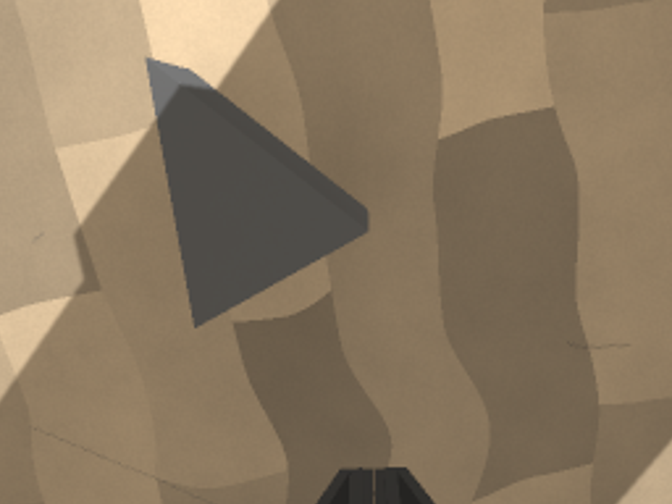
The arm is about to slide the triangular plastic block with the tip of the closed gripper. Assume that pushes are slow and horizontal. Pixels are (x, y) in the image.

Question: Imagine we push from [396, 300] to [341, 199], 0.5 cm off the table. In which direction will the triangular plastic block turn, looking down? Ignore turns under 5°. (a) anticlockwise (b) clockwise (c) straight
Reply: a
